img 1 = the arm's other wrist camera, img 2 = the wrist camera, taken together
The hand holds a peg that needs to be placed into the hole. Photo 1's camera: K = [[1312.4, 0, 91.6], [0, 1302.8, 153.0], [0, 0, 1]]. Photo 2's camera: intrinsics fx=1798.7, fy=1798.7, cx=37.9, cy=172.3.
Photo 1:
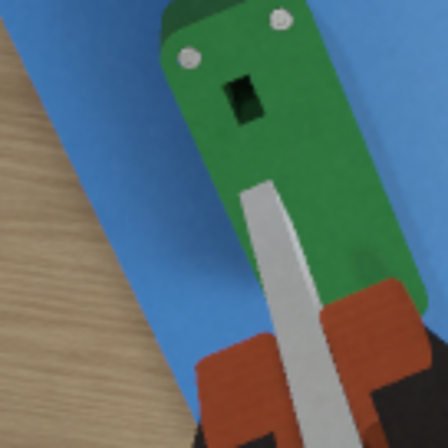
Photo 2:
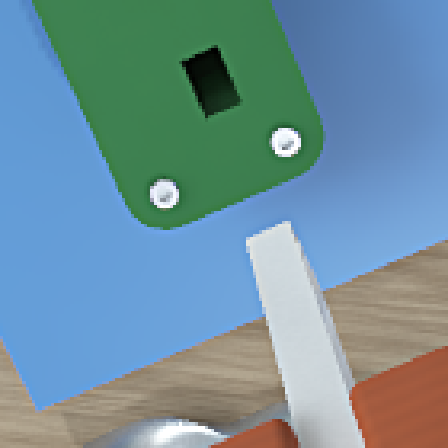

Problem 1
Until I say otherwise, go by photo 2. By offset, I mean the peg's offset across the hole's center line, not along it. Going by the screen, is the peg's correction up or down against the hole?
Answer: The correction is up on the screen.
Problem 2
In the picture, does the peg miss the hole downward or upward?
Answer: It misses downward in the picture.
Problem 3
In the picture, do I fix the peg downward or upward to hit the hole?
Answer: Fix it upward in the picture.
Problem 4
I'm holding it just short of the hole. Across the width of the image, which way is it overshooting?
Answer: To the right.
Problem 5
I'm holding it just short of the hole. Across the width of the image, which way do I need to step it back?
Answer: To the left.
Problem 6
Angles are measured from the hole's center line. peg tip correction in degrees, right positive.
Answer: -2
